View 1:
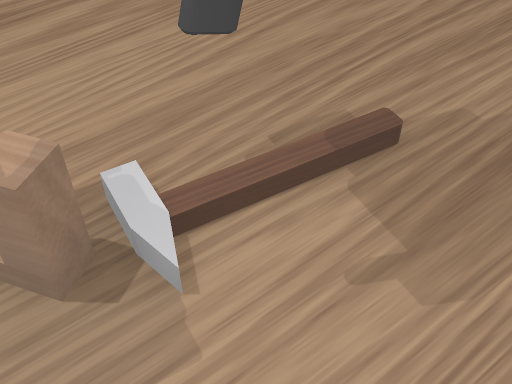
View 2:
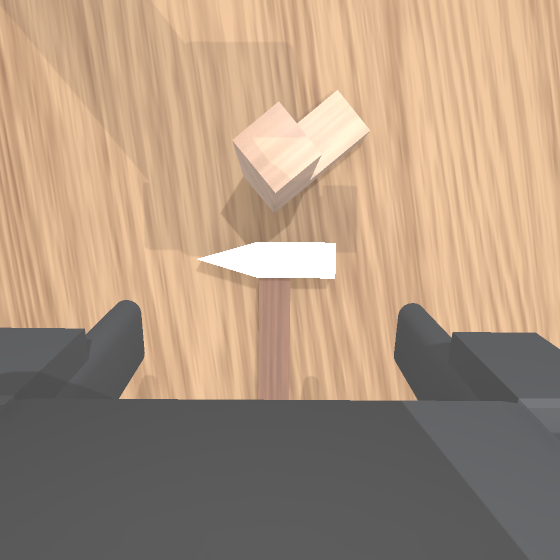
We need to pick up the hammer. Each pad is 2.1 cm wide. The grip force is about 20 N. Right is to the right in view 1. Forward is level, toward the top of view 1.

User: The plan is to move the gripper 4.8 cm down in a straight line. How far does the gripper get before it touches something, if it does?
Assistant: All the way
